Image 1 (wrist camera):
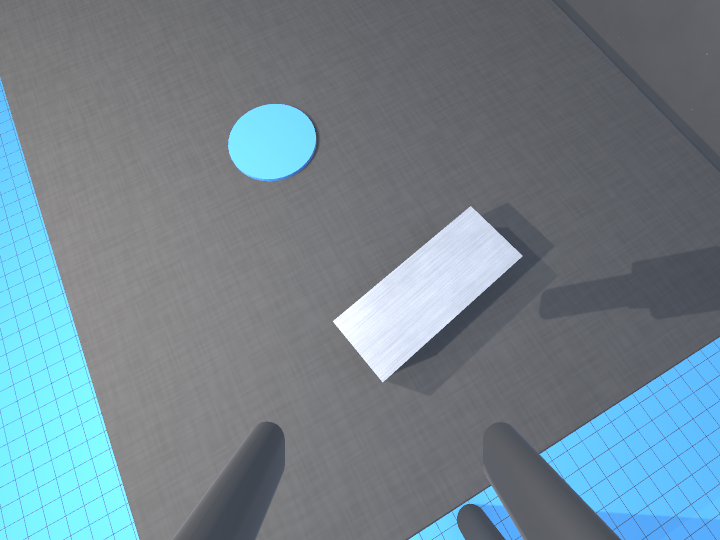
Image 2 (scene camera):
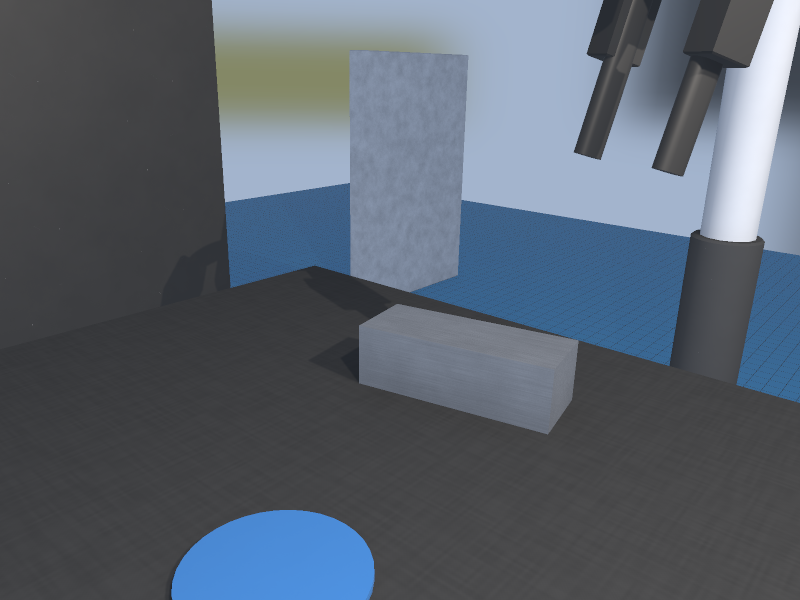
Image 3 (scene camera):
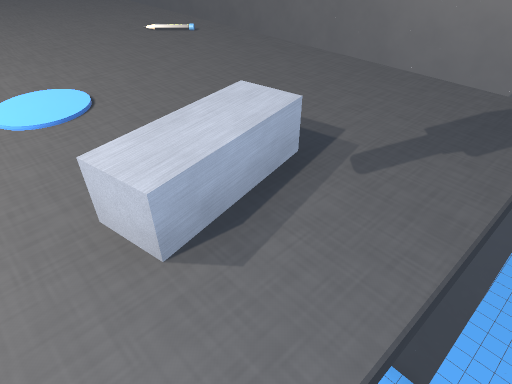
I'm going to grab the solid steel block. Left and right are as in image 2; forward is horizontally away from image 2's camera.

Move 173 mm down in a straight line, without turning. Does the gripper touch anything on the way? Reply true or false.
true
